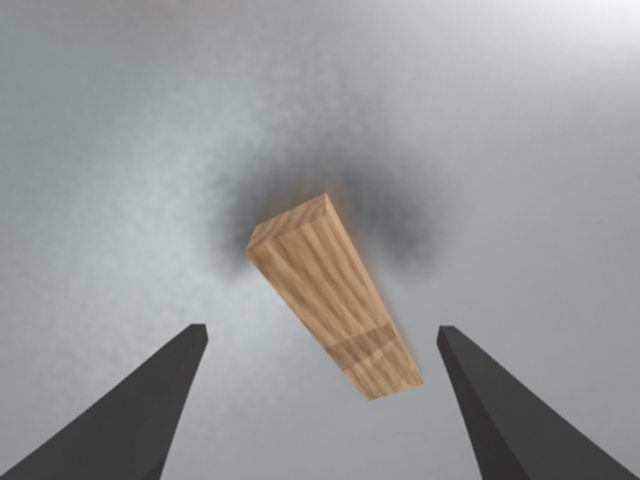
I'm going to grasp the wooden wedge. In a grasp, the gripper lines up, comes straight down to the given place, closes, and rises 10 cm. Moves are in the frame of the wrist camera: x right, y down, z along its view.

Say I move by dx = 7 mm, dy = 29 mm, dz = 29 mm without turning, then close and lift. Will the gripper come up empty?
Yes.
